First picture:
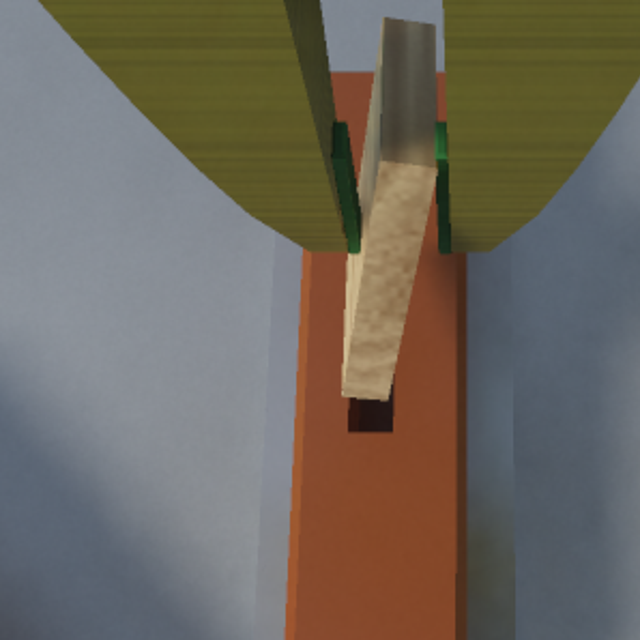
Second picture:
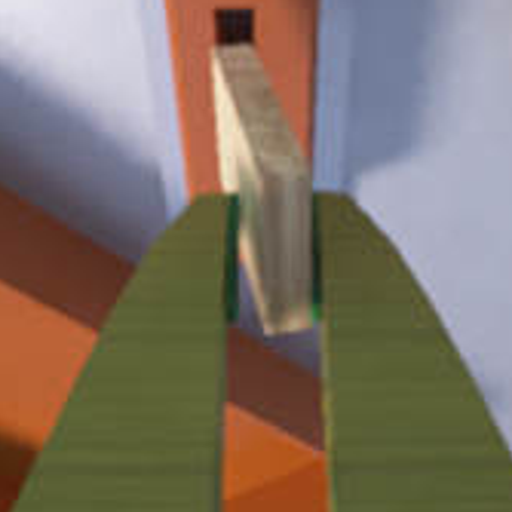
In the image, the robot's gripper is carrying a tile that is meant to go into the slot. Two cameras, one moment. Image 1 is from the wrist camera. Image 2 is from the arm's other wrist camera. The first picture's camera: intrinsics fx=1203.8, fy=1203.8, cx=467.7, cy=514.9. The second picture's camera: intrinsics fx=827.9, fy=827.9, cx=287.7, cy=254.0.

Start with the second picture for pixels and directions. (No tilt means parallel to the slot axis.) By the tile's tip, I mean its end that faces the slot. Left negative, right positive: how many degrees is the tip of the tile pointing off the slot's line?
-10°

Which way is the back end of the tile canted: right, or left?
It's canted right.

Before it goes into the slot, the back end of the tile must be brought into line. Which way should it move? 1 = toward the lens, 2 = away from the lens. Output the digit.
2

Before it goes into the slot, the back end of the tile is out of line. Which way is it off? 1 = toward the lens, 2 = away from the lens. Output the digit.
1

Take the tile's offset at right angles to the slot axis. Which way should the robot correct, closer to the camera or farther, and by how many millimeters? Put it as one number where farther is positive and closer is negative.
-1 mm

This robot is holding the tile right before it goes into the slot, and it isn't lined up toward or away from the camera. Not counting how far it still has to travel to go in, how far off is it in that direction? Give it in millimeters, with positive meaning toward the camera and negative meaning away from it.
-1 mm

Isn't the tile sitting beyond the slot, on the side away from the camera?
Yes
